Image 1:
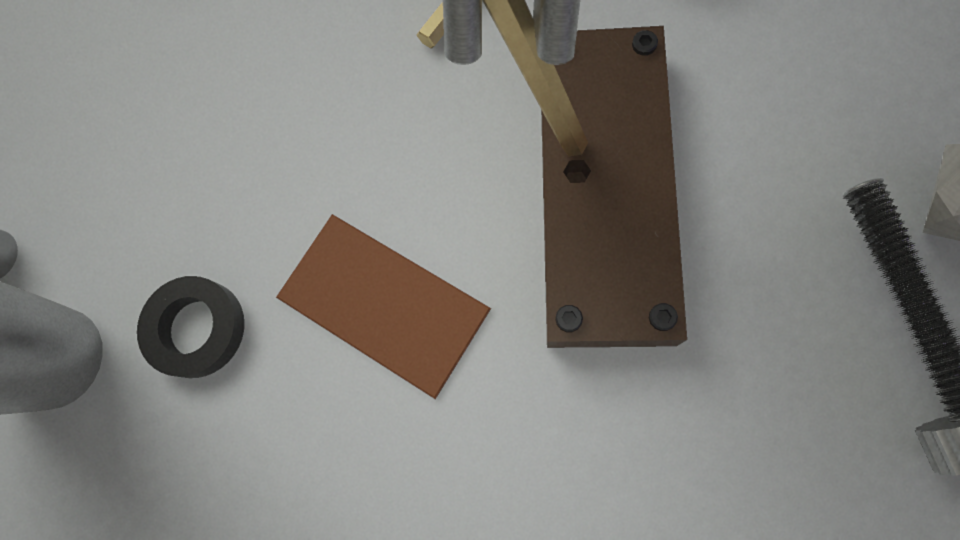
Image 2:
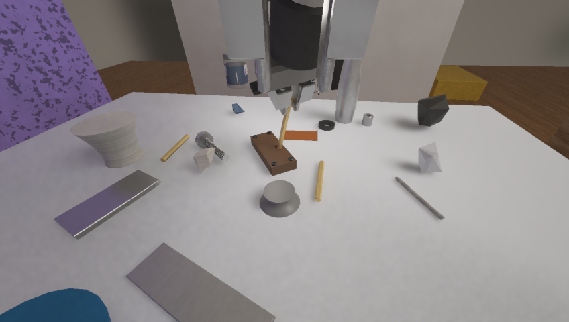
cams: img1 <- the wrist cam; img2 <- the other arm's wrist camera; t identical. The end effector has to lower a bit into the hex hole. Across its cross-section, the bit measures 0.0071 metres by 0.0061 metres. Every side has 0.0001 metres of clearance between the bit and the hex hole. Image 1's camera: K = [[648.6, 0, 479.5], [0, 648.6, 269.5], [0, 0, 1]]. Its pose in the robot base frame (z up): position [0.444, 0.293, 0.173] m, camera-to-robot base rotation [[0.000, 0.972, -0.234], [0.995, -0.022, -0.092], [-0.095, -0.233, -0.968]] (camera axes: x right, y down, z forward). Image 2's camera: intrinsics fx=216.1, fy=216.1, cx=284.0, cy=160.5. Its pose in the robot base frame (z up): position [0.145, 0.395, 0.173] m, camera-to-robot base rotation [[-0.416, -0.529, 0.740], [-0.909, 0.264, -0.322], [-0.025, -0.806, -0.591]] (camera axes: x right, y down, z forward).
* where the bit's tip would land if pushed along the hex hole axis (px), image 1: (574, 146)
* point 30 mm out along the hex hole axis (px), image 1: (583, 118)

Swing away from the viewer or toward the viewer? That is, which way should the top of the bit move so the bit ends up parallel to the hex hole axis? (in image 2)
toward

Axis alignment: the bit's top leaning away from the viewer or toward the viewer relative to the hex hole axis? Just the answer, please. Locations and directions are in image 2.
away
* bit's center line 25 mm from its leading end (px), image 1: (553, 100)
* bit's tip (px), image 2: (279, 148)
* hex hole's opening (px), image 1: (577, 171)
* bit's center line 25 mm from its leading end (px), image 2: (283, 131)

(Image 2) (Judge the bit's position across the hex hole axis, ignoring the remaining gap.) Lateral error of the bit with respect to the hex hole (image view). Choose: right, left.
Right

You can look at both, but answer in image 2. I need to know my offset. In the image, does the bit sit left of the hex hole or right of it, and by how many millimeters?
Right of it, 2.9 mm

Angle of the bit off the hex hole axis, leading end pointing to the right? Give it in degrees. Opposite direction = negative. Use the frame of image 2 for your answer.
-13

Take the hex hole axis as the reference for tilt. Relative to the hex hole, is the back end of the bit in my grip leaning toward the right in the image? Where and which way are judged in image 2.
Yes
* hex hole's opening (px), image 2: (277, 146)
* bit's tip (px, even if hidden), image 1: (575, 145)
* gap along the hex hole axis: 0.9 mm

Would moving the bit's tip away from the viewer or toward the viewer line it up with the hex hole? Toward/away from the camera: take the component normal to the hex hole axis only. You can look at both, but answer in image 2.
away

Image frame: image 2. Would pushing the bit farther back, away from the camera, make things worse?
No
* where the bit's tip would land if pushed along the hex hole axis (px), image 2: (279, 148)
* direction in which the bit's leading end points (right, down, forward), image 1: [0.33, 0.23, 0.91]

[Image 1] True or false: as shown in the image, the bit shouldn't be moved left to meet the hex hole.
True

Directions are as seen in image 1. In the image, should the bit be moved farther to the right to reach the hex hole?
Yes
